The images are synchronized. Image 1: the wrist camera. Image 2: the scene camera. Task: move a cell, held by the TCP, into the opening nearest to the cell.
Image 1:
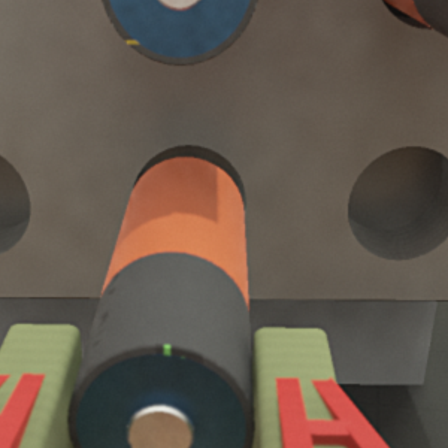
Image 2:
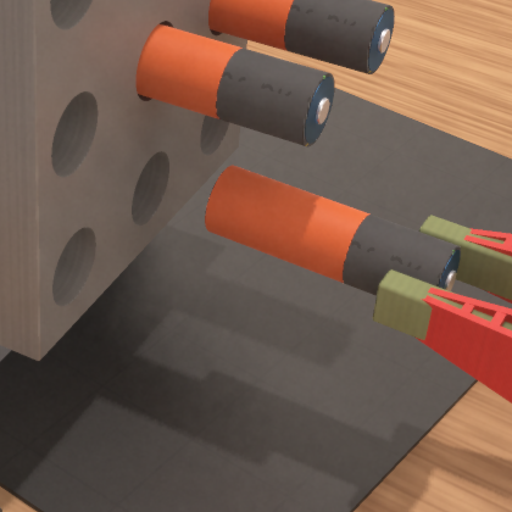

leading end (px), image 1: (186, 215)
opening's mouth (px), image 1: (188, 204)
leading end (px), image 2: (220, 198)
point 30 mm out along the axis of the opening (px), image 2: (239, 219)
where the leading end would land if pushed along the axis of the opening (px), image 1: (188, 178)
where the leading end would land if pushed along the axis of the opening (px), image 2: (151, 174)

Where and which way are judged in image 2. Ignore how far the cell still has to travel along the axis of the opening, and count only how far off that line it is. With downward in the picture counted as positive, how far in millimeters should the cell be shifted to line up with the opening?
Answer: +4 mm
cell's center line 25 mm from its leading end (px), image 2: (297, 226)

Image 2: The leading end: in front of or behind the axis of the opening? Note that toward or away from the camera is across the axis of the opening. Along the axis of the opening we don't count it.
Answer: in front

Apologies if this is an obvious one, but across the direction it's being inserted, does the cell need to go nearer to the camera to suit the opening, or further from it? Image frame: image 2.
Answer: further
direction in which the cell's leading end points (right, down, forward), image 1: [0.03, -0.56, 0.83]
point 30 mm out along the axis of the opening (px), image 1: (185, 256)
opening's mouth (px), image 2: (150, 188)

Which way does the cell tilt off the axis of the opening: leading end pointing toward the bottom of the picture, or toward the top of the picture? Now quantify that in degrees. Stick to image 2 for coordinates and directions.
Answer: up, 1.6 deg

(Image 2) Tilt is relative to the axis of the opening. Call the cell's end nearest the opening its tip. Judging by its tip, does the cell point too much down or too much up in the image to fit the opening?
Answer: up
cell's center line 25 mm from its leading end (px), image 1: (179, 270)
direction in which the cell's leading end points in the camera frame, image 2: [-0.84, -0.33, 0.44]

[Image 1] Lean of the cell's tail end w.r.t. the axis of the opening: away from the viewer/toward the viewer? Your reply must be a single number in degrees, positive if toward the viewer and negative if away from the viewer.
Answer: -1.3

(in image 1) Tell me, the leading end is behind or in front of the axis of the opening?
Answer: in front
